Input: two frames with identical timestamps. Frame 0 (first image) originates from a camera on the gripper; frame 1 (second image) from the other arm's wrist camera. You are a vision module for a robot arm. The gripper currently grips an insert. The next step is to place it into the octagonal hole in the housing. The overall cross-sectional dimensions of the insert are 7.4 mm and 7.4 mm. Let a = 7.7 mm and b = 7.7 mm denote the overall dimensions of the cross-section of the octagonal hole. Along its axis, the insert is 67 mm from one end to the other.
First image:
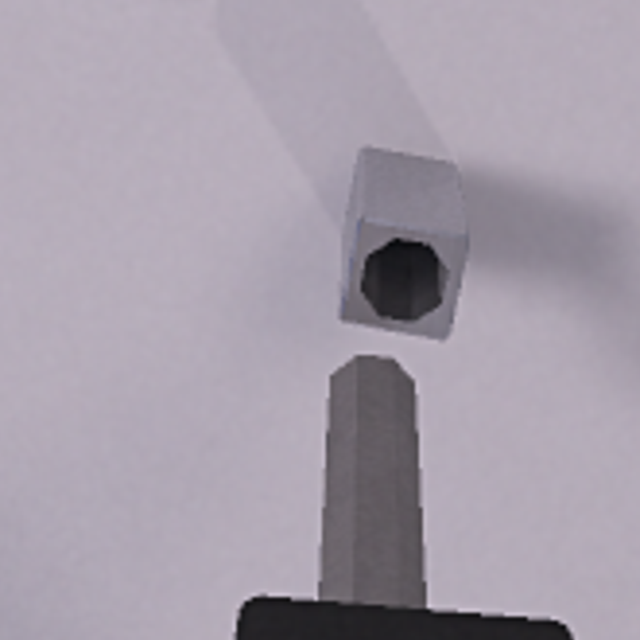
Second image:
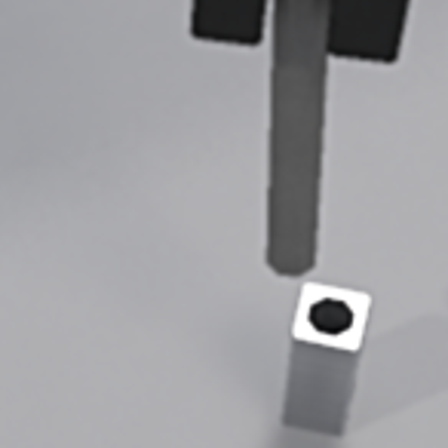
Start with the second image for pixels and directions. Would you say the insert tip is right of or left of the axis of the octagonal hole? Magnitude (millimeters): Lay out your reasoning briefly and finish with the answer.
Tip at [291, 256], octagonal hole at [331, 316]
Gap along the axis ≈ 10.6 mm
Pushed straight in, it lands at [286, 298]
Its miss has a component of 46.5 px left
Scale that way ≈ 6.57 px/mm
Offset = 46.5 / 6.57 = 7.1 mm
Final answer: Left, 7.1 mm

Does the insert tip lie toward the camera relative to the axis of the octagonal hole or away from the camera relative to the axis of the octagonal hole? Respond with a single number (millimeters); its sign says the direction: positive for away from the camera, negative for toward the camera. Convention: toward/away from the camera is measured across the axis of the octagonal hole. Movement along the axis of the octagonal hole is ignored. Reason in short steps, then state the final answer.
The second image: tip at [291, 256], octagonal hole at [331, 316]
The first image: tip at [371, 394], octagonal hole at [404, 280]
Let g be the gap along the axis, d the offset away from the second image's camera, and s the offset to the right in the second image
s ≈ -7.1 mm
In the second image it looks 7.9 mm out along the axis: 0.57 g + 0.82 d + 0.02 s = 7.9
In the first image it looks -3.4 mm across the axis (right is positive): -0.99 d + 0.16 s = -3.4
Solving: g = 10.8 mm, d = 2.3 mm
Final answer: 2.3
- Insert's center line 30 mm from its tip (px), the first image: [371, 571]
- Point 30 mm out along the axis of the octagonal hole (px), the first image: [411, 408]
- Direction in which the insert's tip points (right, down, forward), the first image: [0.04, -0.32, 0.95]
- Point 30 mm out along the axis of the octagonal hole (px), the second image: [349, 194]
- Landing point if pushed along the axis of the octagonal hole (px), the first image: [371, 350]

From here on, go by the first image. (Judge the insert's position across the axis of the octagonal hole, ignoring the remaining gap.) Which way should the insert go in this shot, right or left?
It should go right.

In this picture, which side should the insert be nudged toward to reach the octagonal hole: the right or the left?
It should be nudged toward the right.

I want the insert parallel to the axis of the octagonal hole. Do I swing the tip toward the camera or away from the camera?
Away
